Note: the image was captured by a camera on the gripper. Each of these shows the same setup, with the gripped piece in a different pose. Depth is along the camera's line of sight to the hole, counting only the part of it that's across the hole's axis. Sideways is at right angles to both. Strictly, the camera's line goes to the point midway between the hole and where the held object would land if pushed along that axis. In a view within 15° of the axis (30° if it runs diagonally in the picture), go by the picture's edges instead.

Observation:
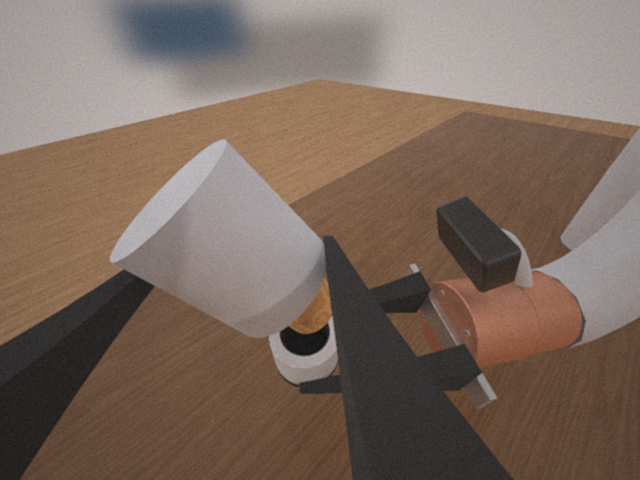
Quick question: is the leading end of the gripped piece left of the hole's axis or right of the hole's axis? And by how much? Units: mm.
right, 6.0 mm

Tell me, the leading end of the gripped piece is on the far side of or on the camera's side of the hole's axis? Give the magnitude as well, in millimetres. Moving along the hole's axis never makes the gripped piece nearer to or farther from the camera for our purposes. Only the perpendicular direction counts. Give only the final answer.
camera's side, 5.1 mm

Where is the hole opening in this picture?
[304, 331]

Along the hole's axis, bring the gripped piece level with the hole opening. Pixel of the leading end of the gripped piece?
[314, 337]

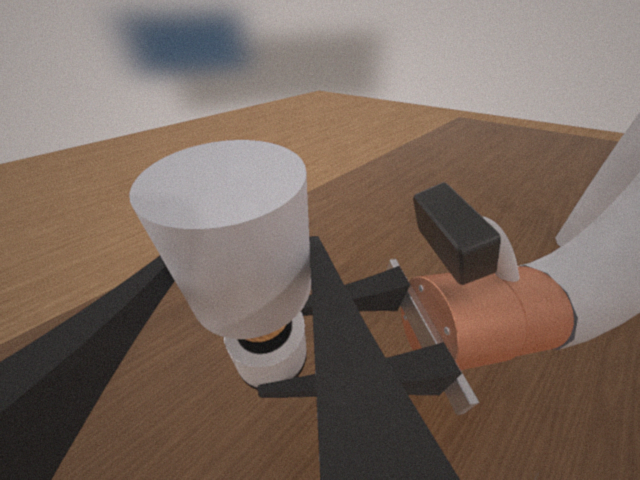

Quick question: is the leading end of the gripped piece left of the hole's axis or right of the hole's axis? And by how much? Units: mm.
0.0 mm

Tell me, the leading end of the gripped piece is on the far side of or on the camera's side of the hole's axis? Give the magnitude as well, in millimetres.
0.0 mm

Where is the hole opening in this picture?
[264, 326]

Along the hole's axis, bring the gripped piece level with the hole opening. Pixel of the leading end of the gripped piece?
[264, 326]

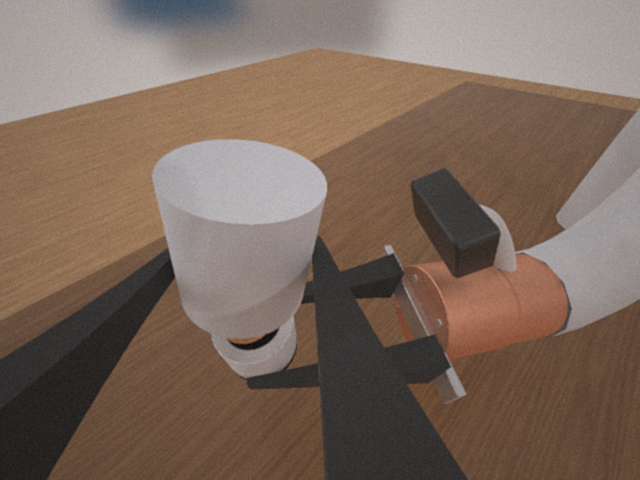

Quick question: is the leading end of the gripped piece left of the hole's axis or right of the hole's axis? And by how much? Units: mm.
left, 3.1 mm

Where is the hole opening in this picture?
[252, 321]

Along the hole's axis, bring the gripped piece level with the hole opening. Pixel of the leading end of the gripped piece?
[247, 323]

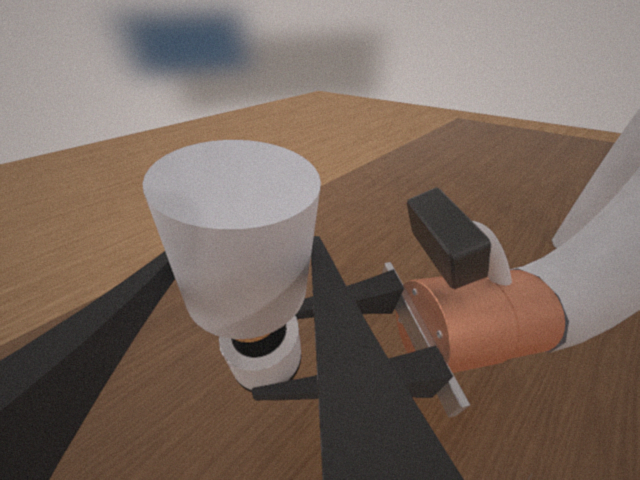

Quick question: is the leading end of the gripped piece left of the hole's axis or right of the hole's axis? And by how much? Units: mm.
left, 2.0 mm

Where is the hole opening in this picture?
[259, 330]

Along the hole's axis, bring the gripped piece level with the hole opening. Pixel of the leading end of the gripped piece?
[255, 330]

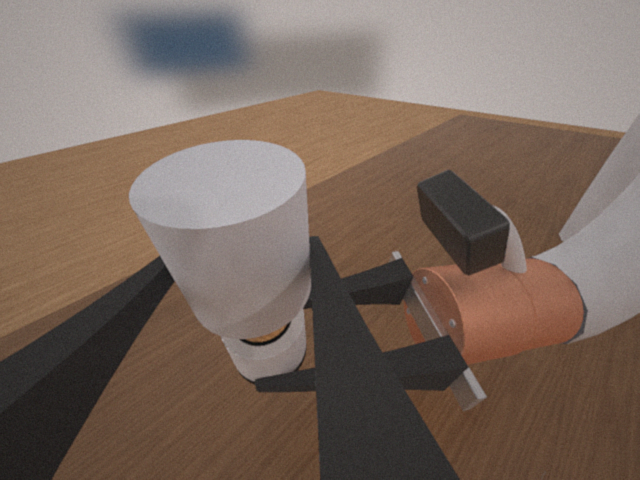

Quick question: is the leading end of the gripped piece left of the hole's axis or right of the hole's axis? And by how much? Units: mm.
right, 0.1 mm

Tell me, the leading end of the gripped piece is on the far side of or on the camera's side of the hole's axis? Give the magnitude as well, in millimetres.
far side, 0.2 mm

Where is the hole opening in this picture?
[262, 318]

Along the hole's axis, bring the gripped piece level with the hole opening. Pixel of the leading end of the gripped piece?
[262, 318]

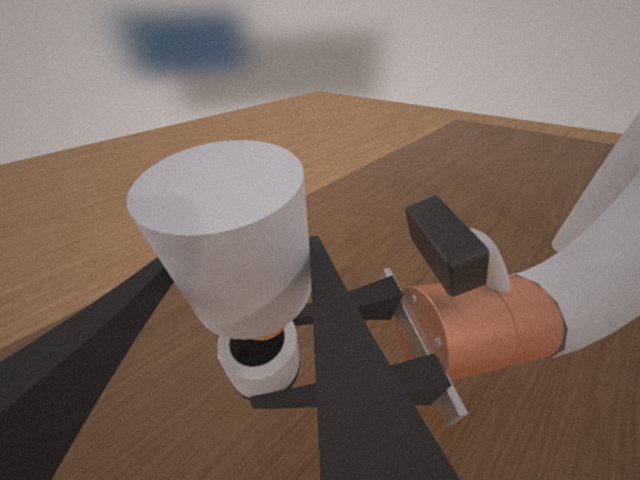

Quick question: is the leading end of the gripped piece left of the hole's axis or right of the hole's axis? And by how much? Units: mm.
right, 7.1 mm

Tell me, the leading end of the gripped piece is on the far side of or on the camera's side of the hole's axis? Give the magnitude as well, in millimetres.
far side, 2.2 mm

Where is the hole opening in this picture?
[257, 339]

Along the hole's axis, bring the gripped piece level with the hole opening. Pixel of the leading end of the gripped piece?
[268, 331]

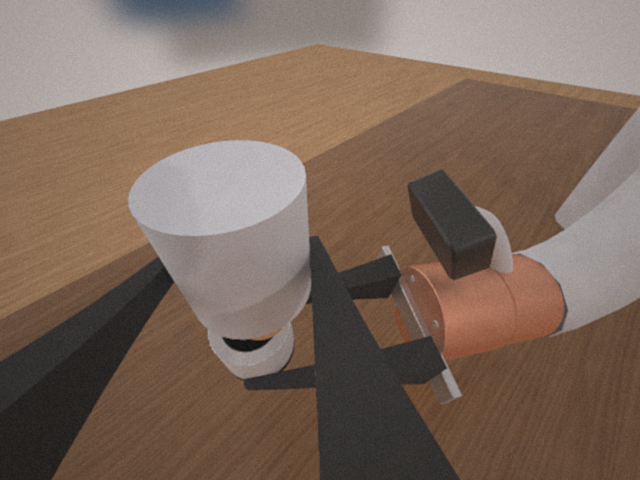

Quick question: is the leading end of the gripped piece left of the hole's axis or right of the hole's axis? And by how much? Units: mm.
right, 7.9 mm

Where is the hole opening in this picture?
[249, 323]

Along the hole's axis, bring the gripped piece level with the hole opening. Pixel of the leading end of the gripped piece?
[264, 319]

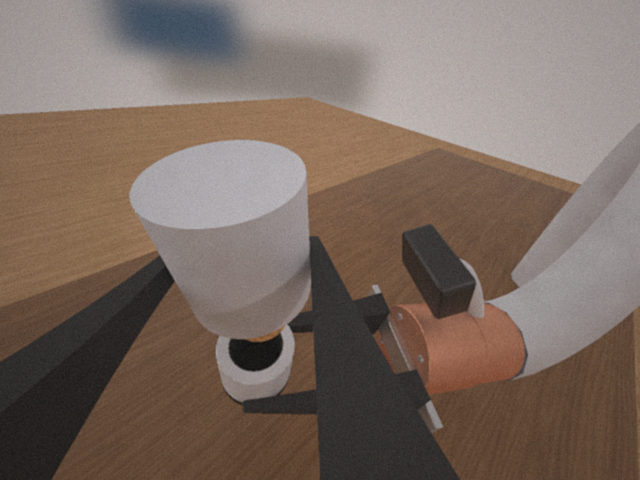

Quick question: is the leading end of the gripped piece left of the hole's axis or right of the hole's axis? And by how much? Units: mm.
right, 2.9 mm

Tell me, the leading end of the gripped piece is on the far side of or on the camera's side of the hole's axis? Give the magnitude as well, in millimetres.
far side, 3.0 mm

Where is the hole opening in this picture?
[256, 344]

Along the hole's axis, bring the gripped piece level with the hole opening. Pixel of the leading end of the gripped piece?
[261, 339]
